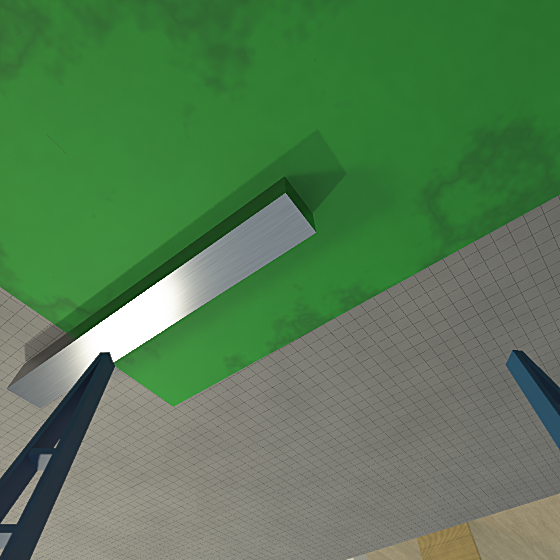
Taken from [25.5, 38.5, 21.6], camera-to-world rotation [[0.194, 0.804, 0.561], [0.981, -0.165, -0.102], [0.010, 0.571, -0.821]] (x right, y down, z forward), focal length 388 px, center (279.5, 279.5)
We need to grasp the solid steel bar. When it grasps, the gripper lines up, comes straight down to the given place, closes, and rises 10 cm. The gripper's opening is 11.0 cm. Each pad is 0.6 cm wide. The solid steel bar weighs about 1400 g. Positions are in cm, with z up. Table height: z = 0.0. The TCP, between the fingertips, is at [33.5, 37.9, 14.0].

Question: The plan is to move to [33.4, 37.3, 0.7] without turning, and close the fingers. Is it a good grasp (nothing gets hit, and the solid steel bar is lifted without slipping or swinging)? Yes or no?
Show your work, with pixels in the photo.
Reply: Open fingertips: [184, 183] and [381, 183]
Their height above the table: 0.7 cm
Way in: clear.
The fingers overlap it by 1.7 cm from their tips.
They meet a corner or a slope.
That's too steep for friction to hold.
Answer: No

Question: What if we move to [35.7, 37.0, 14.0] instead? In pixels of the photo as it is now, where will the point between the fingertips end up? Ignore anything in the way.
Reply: [293, 412]

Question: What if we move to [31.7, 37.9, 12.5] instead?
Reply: [298, 276]
